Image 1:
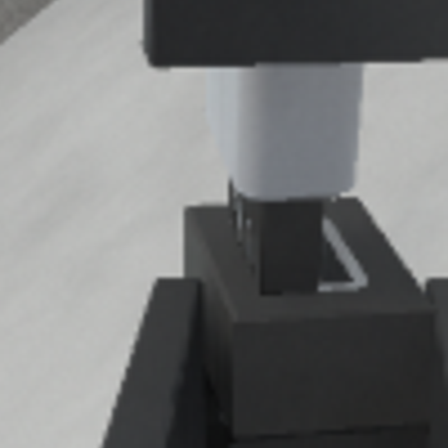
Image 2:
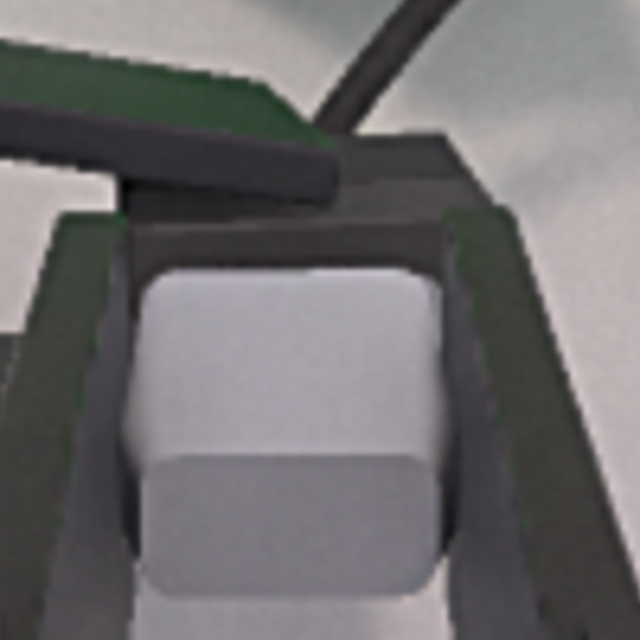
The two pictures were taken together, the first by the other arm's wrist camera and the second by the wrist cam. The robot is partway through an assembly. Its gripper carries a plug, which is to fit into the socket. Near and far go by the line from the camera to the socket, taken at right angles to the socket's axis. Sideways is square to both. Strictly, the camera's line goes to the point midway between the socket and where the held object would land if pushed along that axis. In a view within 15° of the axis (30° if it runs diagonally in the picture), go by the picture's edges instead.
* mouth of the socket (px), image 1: (302, 251)
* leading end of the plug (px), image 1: (271, 253)
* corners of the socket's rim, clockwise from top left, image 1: (253, 221), (315, 218), (355, 283), (288, 287)
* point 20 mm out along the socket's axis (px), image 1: (308, 9)
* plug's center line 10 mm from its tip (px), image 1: (277, 137)
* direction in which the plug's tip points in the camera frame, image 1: [-0.06, 0.91, 0.40]
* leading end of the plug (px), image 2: (286, 296)
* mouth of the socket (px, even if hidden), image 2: (318, 335)
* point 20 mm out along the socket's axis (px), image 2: (360, 439)
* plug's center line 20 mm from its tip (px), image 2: (287, 401)
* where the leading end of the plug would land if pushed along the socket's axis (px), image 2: (284, 292)
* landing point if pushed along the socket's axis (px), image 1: (271, 263)

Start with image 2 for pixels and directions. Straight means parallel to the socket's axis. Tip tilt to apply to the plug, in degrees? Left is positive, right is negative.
+6°

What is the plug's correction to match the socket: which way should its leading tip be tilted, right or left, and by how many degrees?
Left, 6 degrees

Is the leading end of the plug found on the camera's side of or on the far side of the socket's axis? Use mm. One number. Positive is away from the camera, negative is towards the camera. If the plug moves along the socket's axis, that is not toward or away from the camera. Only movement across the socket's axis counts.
-3.6
